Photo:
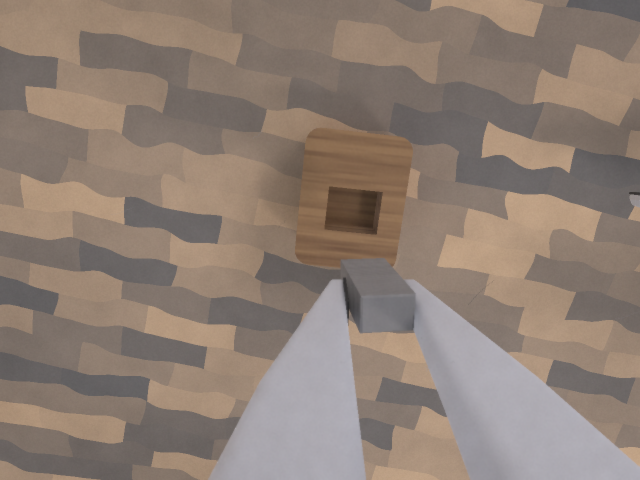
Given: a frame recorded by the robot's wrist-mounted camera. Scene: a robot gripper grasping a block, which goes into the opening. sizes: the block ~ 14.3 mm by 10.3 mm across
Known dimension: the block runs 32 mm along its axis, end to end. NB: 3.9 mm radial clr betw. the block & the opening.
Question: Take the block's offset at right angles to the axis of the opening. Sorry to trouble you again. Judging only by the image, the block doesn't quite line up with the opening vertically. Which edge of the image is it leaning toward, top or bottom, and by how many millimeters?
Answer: Bottom, 13 mm
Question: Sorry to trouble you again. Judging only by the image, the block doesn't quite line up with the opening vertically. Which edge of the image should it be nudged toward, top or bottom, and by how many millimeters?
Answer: Top, 13 mm
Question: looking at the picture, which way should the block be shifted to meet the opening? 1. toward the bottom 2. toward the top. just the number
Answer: 2
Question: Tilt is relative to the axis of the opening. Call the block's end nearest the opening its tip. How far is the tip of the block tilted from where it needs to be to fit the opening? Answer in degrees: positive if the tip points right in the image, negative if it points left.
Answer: -6.2°
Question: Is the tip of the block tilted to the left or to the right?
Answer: The tip is tilted to the left.
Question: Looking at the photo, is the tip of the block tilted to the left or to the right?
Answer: To the left.
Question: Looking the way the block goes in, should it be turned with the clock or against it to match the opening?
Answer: With it
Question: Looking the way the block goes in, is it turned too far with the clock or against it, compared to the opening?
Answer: Against it
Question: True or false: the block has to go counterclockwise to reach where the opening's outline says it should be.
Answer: False.
